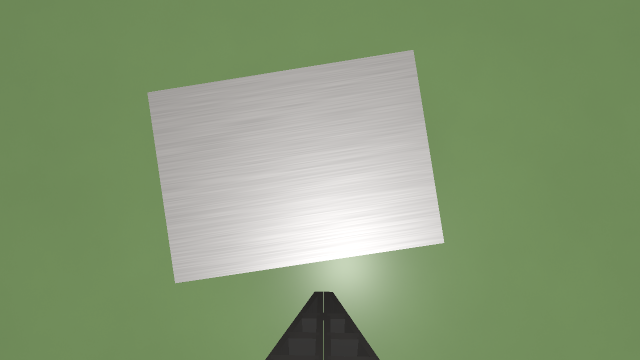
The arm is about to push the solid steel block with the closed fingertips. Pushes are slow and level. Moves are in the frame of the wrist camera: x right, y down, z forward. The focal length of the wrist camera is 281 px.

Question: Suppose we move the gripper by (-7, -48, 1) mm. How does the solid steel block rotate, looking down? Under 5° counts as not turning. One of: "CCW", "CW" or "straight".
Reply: straight
